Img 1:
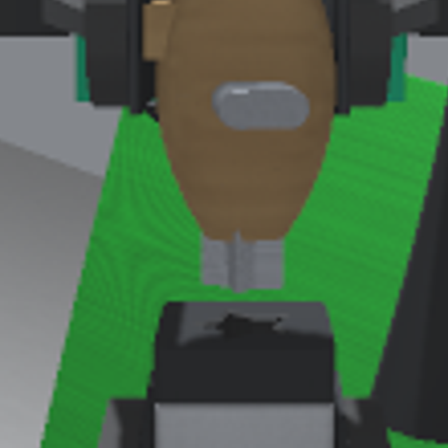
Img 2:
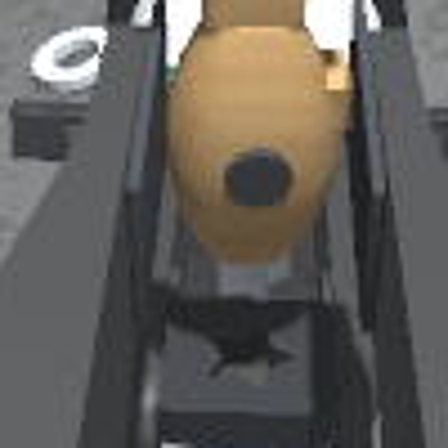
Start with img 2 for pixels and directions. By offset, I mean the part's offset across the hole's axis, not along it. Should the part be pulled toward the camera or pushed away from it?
pulled
